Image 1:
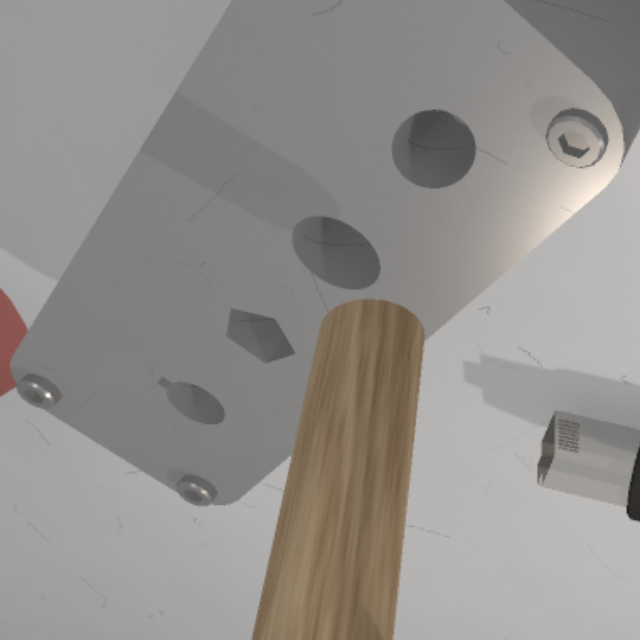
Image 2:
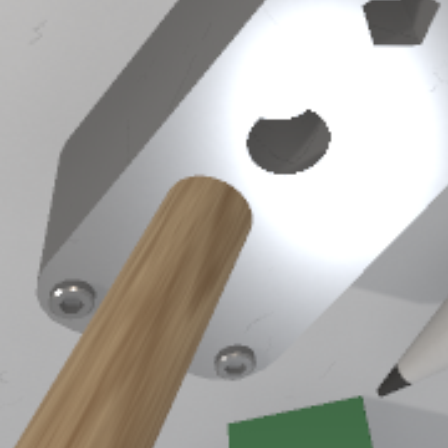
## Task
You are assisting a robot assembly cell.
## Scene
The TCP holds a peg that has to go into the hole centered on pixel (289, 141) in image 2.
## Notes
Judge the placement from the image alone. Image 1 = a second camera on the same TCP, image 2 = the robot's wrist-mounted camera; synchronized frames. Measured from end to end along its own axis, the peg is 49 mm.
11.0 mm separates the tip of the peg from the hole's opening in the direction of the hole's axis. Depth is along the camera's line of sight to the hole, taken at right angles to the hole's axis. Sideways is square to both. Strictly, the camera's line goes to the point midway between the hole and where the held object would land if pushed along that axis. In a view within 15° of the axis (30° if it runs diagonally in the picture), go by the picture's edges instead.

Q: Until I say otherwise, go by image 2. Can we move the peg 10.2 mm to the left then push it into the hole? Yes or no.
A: No. That move goes the wrong way. Swing the peg's tail end 20.3 degrees to the right and 2.8 degrees further from the camera, pivoting on its tip. Move the peg 10.2 mm to the right. Then guide it straight in.

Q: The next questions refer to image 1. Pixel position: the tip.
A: (373, 334)

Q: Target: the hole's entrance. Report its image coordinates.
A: (336, 253)

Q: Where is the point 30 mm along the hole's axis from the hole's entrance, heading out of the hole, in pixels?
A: (162, 464)

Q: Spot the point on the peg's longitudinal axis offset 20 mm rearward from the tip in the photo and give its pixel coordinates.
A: (345, 504)

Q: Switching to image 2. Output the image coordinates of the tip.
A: (209, 212)

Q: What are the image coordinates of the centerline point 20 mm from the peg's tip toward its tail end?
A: (138, 347)

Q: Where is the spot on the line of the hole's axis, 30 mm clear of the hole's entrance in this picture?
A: (321, 325)

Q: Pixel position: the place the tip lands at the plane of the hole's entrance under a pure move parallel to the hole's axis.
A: (206, 153)

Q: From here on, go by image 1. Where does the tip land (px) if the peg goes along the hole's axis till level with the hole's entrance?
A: (420, 266)
